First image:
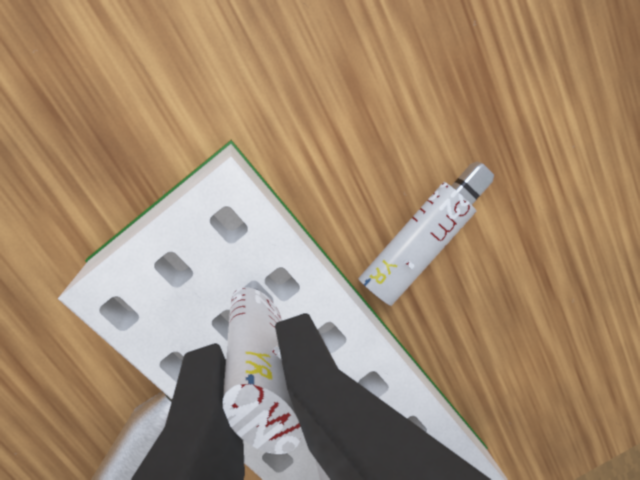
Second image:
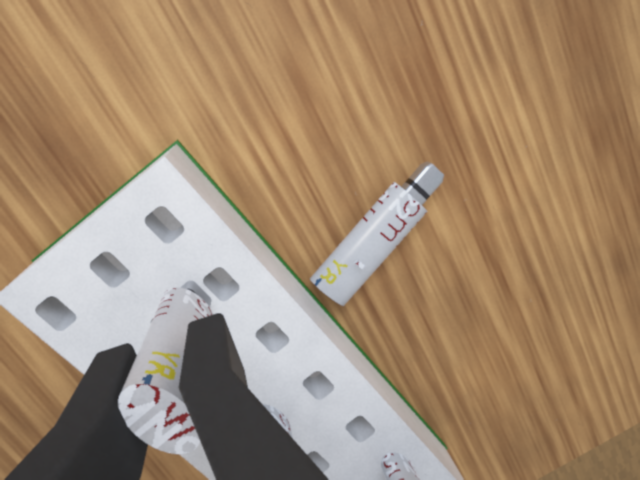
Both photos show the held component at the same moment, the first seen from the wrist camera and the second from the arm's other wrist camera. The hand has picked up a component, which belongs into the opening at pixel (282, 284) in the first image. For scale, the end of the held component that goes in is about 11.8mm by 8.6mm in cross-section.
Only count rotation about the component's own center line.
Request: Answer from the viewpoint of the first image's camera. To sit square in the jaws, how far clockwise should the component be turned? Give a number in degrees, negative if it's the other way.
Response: 24
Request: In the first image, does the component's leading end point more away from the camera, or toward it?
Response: away
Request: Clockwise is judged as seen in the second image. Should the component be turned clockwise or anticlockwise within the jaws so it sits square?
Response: clockwise
